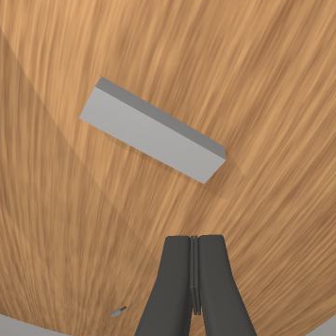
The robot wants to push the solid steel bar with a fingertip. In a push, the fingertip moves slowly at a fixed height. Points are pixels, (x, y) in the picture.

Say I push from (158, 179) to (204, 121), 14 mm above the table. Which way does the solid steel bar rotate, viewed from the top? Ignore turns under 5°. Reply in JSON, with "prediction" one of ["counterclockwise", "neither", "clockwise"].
{"prediction": "counterclockwise"}
